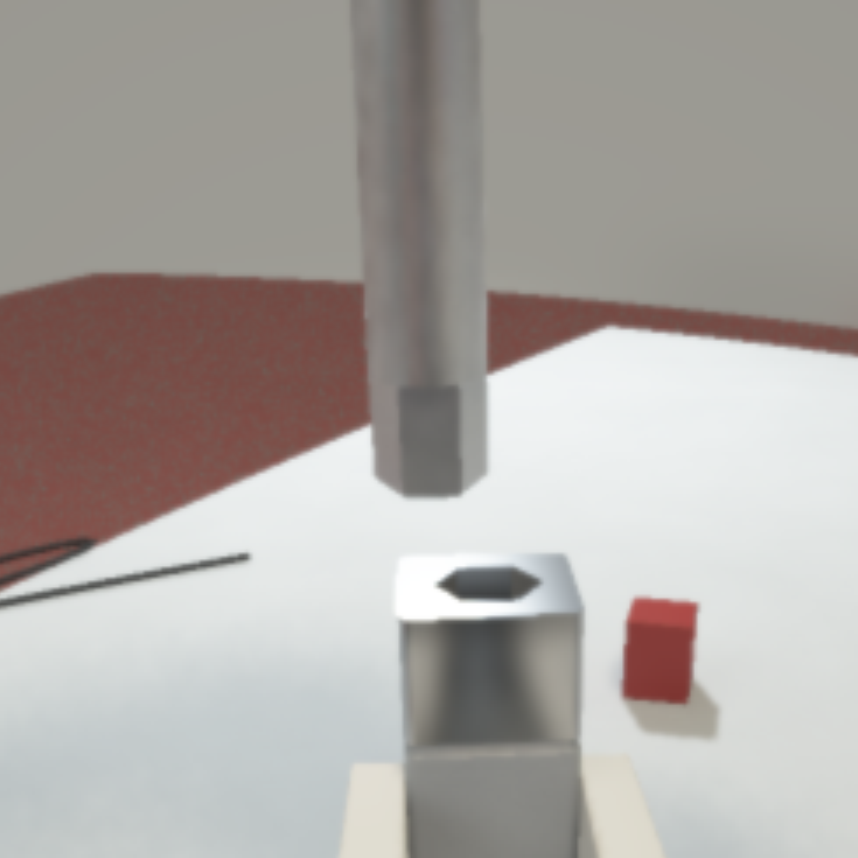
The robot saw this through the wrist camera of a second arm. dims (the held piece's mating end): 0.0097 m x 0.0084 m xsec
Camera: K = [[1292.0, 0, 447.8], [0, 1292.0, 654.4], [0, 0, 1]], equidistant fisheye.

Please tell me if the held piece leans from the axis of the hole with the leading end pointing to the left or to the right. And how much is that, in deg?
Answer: right, 0.2°
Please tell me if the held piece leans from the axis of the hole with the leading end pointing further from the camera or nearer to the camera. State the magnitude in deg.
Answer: further, 6.0°
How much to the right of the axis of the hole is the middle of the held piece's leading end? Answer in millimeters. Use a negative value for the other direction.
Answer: -5
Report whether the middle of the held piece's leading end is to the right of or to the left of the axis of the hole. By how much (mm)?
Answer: left, 5 mm
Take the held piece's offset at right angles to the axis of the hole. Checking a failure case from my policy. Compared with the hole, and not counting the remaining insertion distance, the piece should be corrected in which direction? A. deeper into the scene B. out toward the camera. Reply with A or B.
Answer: A
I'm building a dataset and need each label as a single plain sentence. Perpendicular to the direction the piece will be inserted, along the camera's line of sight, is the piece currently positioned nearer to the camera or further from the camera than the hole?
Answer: It is positioned nearer to the camera.
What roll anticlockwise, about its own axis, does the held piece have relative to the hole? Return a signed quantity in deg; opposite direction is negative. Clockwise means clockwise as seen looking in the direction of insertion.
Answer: -0.3
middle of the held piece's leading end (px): (431, 481)
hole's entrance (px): (487, 583)
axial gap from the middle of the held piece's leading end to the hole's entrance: 12 mm
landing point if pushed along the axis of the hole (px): (435, 611)
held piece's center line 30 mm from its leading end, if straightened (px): (421, 120)
